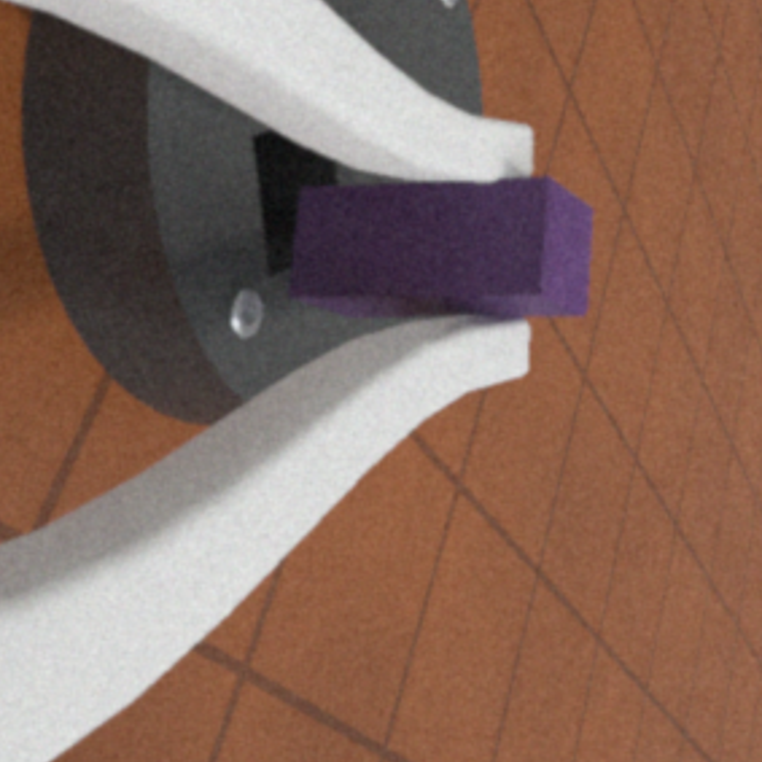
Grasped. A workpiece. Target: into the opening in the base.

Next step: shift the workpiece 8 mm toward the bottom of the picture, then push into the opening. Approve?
Not yet. That move goes the wrong way. Tilt the workpiece's tail end 2.8° toward the bottom of the picture, pivoting on its tip. Twist it 27.3° counterclockwise, as seen from its tail end. Move the workpiece 8 mm toward the top of the picture. Then guide it straight in.
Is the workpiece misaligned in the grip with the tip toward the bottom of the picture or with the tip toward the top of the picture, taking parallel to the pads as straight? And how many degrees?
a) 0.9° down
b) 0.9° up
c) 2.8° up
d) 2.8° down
d
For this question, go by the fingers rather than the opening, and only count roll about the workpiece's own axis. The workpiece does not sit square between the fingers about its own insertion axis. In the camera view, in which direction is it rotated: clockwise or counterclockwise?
Clockwise
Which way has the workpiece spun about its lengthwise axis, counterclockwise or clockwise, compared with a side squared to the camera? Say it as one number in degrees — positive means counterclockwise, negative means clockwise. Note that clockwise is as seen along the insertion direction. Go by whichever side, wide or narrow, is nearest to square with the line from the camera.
-13.2
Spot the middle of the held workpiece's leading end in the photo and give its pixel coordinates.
[320, 254]
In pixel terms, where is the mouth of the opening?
[300, 192]
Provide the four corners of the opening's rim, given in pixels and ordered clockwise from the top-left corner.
[251, 135], [330, 112], [344, 242], [269, 277]
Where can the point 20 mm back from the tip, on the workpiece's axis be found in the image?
[455, 250]
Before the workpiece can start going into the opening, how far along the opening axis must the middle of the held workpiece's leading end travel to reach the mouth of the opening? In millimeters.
4 mm
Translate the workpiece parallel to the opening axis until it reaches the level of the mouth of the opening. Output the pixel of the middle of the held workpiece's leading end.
[296, 253]
